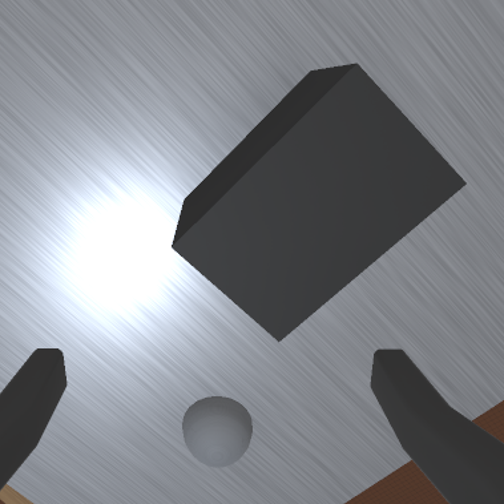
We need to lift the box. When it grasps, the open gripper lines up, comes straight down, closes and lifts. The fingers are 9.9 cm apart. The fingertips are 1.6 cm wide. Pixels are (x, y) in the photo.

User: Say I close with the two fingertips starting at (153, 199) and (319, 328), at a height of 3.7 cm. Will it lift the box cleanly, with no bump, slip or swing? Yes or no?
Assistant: Yes
